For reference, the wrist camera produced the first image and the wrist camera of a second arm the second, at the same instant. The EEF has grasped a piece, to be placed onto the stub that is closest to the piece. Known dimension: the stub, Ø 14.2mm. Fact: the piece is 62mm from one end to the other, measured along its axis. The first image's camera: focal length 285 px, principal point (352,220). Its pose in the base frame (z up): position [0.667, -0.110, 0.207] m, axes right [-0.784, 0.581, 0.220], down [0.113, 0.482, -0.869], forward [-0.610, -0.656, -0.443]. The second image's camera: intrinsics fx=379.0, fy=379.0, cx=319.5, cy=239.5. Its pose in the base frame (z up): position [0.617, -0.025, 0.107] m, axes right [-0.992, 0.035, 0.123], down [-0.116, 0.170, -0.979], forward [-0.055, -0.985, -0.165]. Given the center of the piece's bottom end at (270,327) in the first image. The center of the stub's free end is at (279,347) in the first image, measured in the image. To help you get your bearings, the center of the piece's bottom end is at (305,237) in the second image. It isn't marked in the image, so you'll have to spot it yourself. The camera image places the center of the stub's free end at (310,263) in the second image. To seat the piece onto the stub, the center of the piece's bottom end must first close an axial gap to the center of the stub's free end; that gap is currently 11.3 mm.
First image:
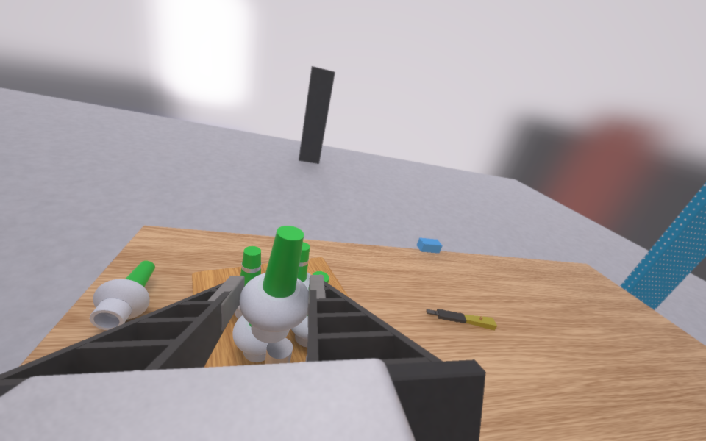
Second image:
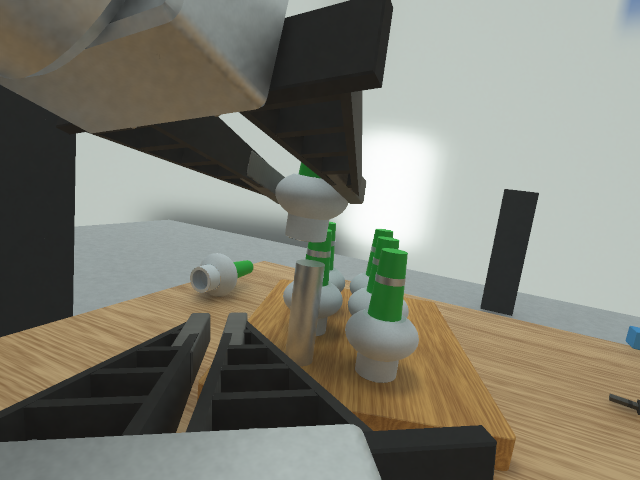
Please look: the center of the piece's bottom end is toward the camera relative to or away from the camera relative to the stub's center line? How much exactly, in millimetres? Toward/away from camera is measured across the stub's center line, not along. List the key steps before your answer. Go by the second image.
The second image: bottom at (305,237), stub at (310,263)
The first image: bottom at (270,327), stub at (279,347)
Let g be the gap along the axis, d the offset away from the second image's camera, and s the offset to the right in the second image
s ≈ -4.0 mm
In the second image it looks 12.4 mm out along the axis: 0.97 g + 0.23 d = 12.4
In the first image it looks 9.6 mm out along the axis: 0.61 g + 0.69 d + 0.39 s = 9.6
Solving: g = 11.3 mm, d = 6.2 mm
=> away, 6.2 mm

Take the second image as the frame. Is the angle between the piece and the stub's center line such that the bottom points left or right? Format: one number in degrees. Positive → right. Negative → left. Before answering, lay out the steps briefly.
Bottom at (305,237)
30 mm back along its center line: (315,177)
If it were straight, that would be at (312,176)
The difference has a component of 2.6 px right
At about 2.07 px/mm, that's 2.6 / 2.07 = 1.3 mm
Its tail end leans asin(1.3 / 30) = 2° that way, so its bottom points left
=> -2

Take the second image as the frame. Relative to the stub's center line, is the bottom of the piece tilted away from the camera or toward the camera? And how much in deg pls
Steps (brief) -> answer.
If it were straight, the piece would be seen about 81° from end-on
It's seen about 79° from end-on
Its tail end leans 81 - 79 = 2° toward the camera, so its bottom points away from the camera
=> away, 2°

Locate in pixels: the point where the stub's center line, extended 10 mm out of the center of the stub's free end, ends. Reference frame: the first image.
(281,335)

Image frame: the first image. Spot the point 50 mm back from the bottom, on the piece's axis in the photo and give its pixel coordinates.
(286,254)

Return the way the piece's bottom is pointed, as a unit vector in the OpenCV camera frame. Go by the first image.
[-0.27, 0.86, 0.44]

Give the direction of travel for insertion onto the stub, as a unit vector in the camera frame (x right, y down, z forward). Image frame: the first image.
[-0.22, 0.87, 0.44]

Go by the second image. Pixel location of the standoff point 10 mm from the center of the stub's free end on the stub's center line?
(312,243)

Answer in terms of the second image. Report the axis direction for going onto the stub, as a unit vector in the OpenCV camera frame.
[-0.12, 0.98, 0.16]

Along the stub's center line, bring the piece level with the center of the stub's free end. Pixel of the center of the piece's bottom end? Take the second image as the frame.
(302,259)

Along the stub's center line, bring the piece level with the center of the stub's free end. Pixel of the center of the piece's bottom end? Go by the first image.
(268,341)

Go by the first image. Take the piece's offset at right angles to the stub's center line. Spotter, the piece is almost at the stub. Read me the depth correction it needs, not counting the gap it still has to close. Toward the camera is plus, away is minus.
+3.6 mm

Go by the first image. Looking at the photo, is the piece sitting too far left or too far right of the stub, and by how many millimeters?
Too far left, 6.4 mm

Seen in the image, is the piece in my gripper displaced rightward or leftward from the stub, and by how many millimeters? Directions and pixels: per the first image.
Leftward, 6.4 mm
